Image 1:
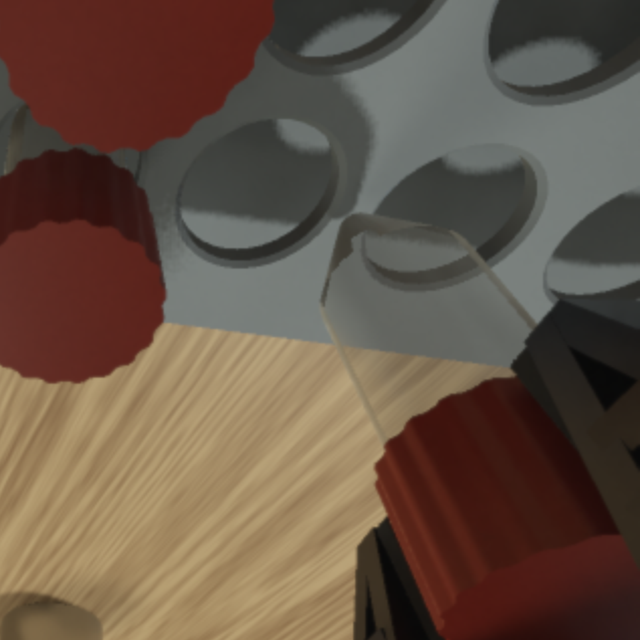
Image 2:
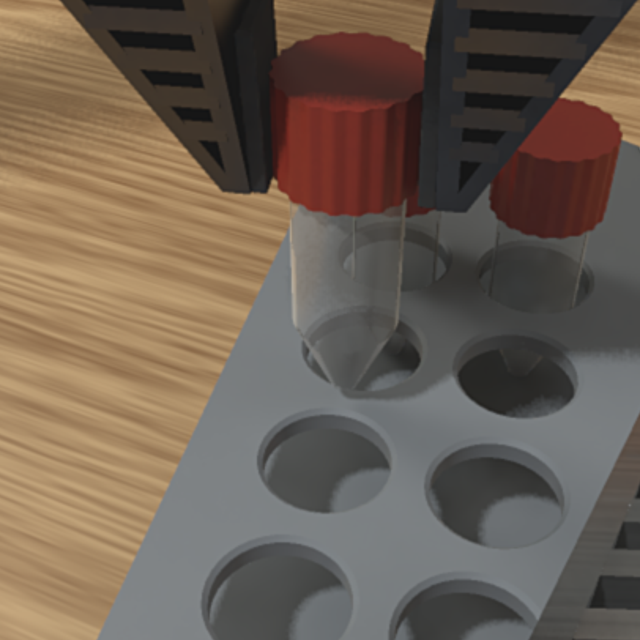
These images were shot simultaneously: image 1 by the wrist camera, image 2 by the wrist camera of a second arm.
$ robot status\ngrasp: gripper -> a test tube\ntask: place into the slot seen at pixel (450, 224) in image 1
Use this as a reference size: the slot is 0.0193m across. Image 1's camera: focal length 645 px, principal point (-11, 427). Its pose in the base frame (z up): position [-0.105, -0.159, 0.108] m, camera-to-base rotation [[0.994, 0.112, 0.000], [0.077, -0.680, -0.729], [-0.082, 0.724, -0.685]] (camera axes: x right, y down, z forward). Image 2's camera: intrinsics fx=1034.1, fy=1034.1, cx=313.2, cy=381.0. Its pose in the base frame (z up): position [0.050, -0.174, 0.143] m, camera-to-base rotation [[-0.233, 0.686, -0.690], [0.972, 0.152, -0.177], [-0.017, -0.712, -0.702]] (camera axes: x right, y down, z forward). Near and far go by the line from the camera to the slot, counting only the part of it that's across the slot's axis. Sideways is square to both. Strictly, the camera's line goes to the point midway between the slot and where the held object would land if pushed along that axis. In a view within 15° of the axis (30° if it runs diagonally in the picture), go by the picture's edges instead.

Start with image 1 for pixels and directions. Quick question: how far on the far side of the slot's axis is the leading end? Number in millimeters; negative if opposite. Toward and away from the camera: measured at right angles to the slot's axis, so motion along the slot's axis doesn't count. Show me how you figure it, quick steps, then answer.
Image 1: leading end at (355, 226), slot at (450, 224)
Image 2: leading end at (344, 382), slot at (327, 458)
Let g be the gap along the axis, d the offset away from image 1's camera, and s the offset to the right in image 1
s ≈ -8.3 mm
In image 1 it looks -6.3 mm out along the axis: 0.64 g + 0.76 d + 0.05 s = -6.3
In image 2 it looks 11.7 mm out along the axis: 0.66 g - 0.47 d - 0.59 s = 11.7
Solving: g = 3.0 mm, d = -10.3 mm
Final answer: -10.3
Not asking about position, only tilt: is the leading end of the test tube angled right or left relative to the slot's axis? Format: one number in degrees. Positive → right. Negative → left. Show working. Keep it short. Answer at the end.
Leading end at (355, 226)
50 mm back along its center line: (574, 572)
If it were straight, that would be at (564, 575)
The difference has a component of 10.5 px right
At about 16.89 px/mm, that's 10.5 / 16.89 = 0.6 mm
Its back end leans asin(0.6 / 50) = 1° that way, so its leading end points left
Final answer: -1
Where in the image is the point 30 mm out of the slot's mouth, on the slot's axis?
(575, 380)
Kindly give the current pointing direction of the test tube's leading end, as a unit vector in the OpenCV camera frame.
[0.07, -0.72, 0.69]
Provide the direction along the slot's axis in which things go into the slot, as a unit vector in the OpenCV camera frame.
[0.08, -0.72, 0.68]
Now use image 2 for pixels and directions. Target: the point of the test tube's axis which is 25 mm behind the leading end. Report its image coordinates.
(346, 254)
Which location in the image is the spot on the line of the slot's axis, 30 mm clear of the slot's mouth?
(325, 303)
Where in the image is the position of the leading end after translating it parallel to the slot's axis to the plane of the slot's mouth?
(344, 396)
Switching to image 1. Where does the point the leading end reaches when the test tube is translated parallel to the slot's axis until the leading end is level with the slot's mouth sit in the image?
(348, 214)
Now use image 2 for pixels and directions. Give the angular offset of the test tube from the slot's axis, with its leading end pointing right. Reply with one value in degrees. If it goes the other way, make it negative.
0
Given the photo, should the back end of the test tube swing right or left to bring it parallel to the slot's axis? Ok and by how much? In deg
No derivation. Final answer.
0 degrees
